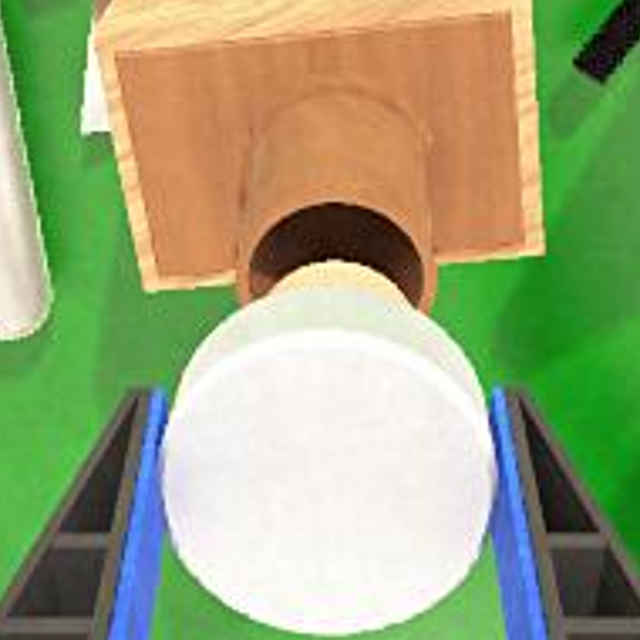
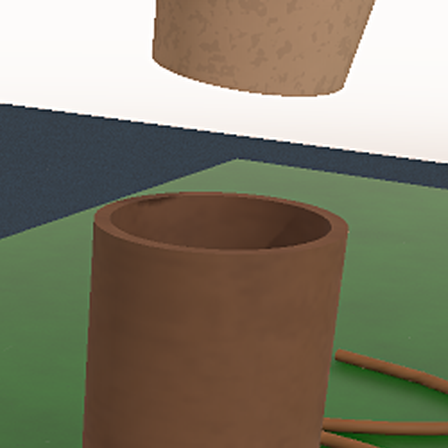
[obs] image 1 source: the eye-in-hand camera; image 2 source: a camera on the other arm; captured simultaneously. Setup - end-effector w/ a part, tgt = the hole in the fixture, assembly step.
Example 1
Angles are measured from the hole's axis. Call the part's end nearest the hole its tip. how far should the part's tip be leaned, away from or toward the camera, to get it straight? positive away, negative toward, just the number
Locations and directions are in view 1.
-8°

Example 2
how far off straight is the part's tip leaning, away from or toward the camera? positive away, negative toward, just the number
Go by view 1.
+8°

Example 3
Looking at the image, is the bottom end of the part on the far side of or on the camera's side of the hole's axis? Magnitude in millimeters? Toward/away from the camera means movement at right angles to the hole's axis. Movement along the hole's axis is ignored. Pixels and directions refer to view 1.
2.2 mm to the camera's side
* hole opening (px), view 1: (336, 280)
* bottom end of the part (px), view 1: (336, 337)
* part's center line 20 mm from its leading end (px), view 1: (331, 408)
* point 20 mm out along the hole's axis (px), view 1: (334, 354)
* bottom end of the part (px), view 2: (247, 68)
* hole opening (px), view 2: (219, 220)
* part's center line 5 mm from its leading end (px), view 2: (256, 26)
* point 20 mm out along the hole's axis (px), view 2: (234, 58)
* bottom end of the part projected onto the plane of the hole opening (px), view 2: (232, 224)
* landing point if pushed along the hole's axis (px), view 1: (337, 268)

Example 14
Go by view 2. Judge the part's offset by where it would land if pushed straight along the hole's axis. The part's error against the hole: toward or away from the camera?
Toward

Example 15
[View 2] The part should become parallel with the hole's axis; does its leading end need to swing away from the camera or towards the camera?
towards

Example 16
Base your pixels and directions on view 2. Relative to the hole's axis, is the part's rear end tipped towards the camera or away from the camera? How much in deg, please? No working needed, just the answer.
4° towards
